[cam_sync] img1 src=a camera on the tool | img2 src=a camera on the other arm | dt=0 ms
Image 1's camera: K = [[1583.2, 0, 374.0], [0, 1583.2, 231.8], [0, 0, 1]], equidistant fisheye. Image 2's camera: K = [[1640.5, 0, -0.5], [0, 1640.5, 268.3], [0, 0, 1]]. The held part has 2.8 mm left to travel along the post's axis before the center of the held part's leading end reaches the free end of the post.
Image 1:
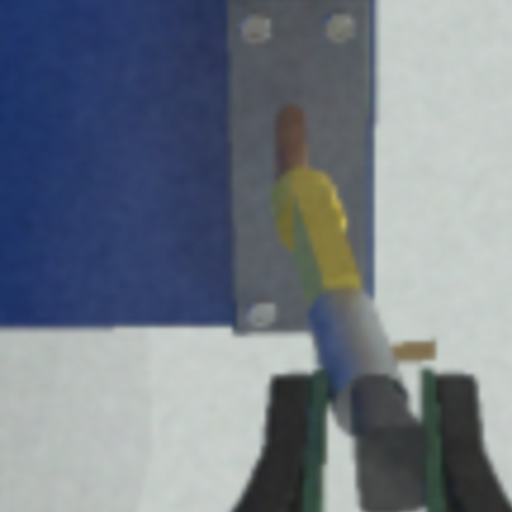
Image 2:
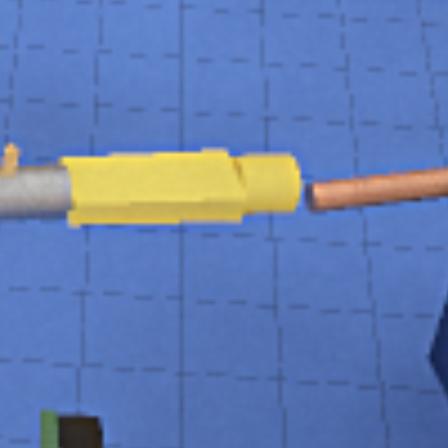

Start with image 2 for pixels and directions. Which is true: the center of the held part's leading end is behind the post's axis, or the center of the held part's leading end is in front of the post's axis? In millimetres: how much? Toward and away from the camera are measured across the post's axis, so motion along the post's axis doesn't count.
Behind, 1.0 mm

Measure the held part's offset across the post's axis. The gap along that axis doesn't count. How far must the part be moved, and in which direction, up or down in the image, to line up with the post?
3.0 mm down

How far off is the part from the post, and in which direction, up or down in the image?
3.0 mm up

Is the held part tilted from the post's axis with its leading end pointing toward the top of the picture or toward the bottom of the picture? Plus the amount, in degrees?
Down, 4.3°

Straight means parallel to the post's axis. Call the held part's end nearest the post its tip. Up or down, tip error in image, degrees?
Down 4.3°

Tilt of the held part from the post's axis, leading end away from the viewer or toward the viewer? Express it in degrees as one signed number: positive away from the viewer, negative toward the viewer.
4.4

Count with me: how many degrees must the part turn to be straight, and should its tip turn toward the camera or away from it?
4.4 degrees, toward the camera.

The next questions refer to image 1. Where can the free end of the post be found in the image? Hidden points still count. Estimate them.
(293, 208)

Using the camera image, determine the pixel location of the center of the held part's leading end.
(302, 198)

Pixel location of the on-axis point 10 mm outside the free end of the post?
(294, 234)

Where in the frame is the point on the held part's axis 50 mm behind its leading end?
(353, 352)

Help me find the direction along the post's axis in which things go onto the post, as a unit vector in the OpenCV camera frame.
[-0.06, -0.41, 0.91]

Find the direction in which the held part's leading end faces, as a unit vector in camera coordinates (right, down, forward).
[-0.17, -0.40, 0.90]

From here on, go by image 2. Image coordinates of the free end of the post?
(310, 198)

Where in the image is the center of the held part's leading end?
(290, 183)

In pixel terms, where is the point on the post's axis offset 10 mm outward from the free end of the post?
(254, 204)

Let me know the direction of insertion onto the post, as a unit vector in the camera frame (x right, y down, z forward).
[0.98, -0.12, 0.14]

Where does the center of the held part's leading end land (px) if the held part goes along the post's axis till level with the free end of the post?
(306, 181)

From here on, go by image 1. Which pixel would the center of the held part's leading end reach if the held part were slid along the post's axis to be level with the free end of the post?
(302, 190)
